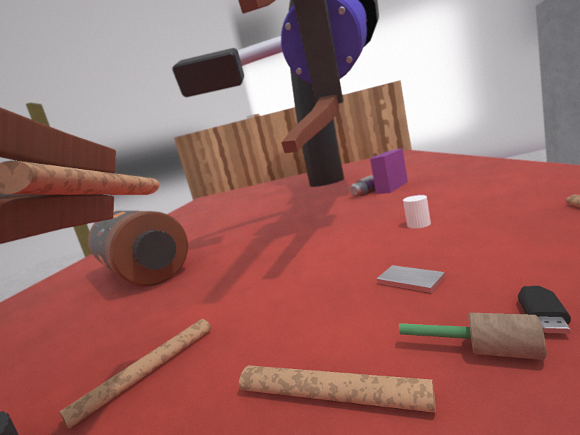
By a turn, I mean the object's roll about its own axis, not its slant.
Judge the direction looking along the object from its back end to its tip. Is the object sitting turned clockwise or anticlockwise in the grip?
anticlockwise
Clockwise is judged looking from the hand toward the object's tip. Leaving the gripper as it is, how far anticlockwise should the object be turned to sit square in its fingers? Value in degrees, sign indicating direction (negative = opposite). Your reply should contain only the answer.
-17
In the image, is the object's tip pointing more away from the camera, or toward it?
away
